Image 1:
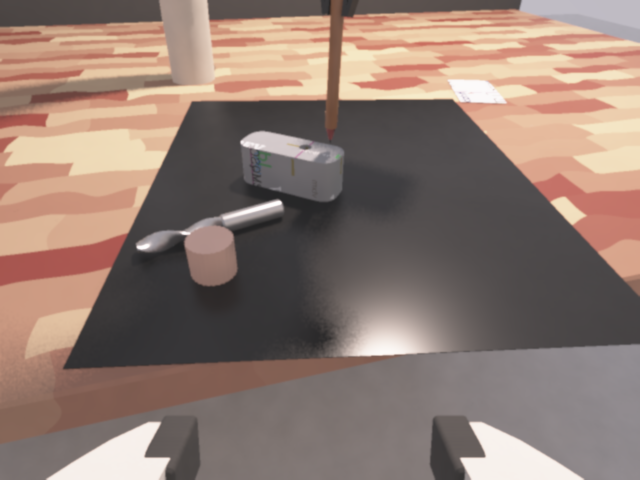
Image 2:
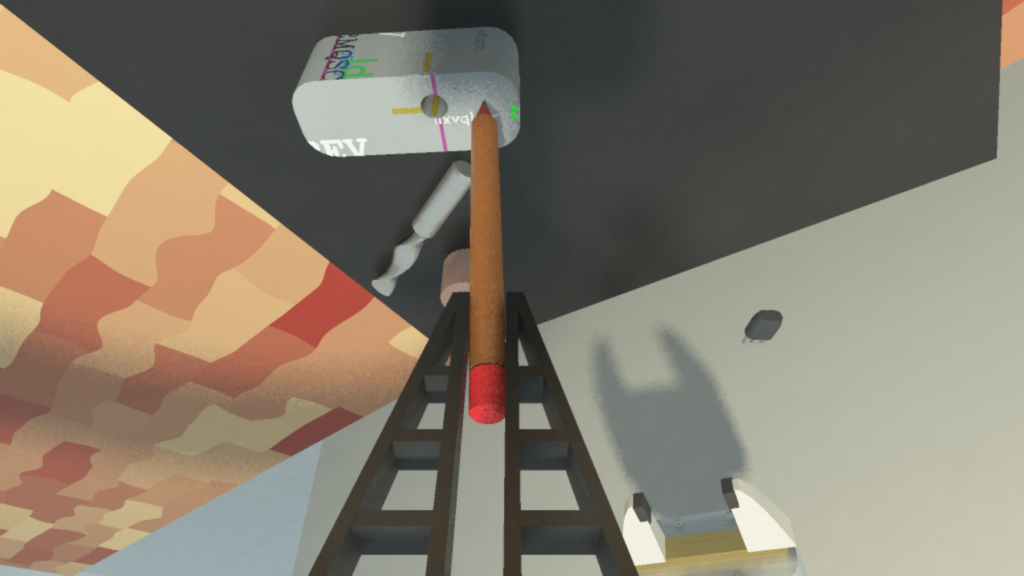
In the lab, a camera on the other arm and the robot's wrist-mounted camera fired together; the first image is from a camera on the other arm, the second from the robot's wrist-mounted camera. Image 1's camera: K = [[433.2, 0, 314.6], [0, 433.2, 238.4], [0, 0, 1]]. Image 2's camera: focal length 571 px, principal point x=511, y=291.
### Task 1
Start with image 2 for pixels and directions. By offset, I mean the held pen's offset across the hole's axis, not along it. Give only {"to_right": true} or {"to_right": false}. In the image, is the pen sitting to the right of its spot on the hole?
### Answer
{"to_right": true}
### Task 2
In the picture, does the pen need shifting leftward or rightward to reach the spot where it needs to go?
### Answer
It needs shifting leftward.
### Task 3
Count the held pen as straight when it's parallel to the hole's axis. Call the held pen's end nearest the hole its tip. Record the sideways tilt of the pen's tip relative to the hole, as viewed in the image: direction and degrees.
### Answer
Left, 2°
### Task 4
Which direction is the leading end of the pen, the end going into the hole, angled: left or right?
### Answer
left
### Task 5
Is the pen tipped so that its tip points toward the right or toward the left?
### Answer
Its tip points toward the left.
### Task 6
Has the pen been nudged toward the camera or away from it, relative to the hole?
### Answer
Toward it
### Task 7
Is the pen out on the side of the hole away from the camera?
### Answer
No
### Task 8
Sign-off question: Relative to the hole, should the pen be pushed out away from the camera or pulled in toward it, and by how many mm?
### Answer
Out away from the camera, 8.3 mm
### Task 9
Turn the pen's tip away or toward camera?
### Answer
away
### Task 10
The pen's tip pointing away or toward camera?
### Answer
toward
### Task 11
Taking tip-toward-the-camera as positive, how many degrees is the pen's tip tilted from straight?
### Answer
2 degrees
